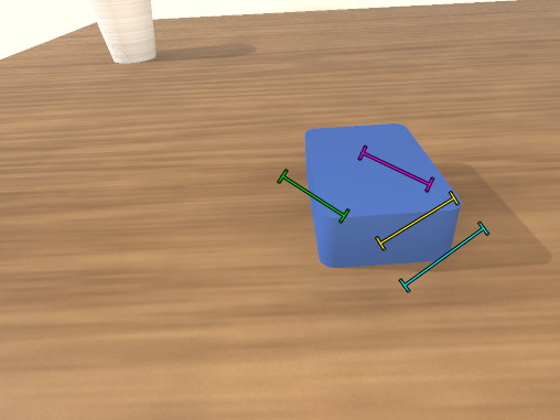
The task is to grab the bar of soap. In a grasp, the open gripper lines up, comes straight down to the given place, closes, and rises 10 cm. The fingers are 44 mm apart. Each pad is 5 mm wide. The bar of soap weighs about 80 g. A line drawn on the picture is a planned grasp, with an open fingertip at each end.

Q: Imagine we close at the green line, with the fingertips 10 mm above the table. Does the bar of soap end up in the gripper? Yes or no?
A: No
